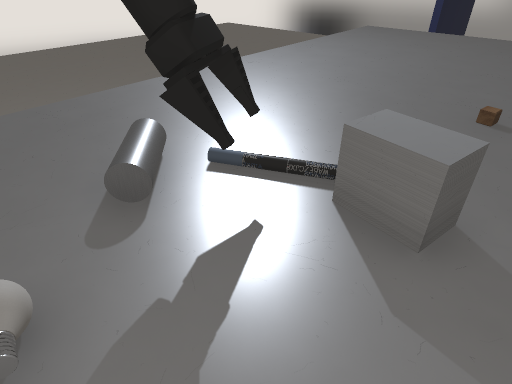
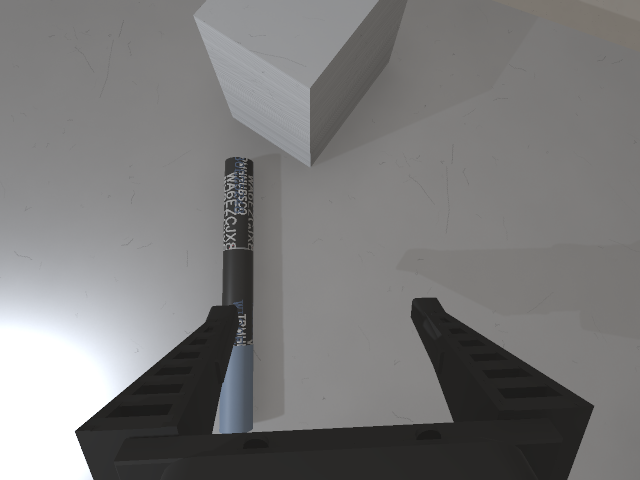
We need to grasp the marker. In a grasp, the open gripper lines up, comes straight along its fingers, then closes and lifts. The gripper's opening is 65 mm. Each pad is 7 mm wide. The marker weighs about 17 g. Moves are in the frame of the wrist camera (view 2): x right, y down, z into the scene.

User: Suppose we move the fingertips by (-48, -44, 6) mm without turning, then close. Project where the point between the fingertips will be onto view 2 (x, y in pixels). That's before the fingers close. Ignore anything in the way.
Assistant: (202, 196)

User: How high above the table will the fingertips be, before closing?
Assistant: 66 mm

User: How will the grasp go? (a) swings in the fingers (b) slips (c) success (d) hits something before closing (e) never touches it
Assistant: e
